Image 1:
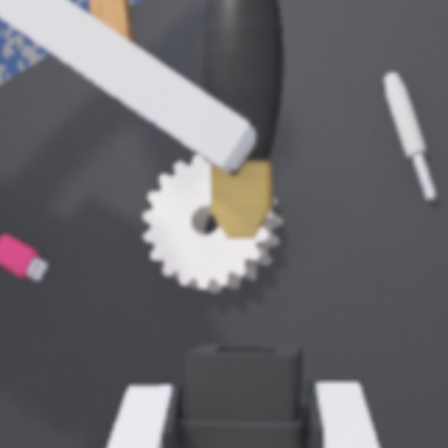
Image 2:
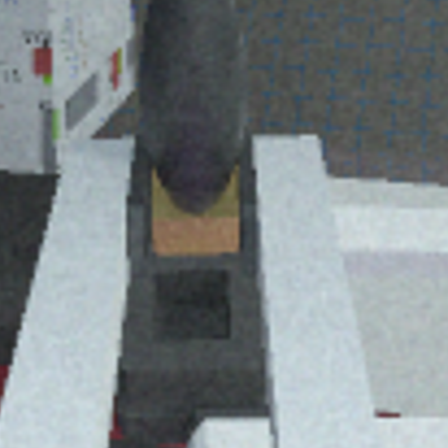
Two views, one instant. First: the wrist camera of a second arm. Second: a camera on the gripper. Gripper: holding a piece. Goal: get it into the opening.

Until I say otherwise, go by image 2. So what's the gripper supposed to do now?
Shift the piece 1.0 mm left and 1.2 mm away from the camera. Then guide it straight in.
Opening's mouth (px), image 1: (246, 349)
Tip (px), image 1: (240, 239)
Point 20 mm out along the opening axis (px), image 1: (247, 249)
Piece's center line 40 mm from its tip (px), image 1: (241, 32)
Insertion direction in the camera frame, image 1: [-0.01, 1.00, 0.07]
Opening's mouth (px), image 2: (191, 304)
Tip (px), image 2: (195, 238)
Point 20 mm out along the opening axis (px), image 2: (187, 237)
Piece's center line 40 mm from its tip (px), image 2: (192, 63)
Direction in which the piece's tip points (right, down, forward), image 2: [0.01, 0.63, 0.77]
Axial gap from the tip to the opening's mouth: 21.8 mm
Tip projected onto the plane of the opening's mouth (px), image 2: (198, 311)
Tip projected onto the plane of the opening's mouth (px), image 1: (240, 350)
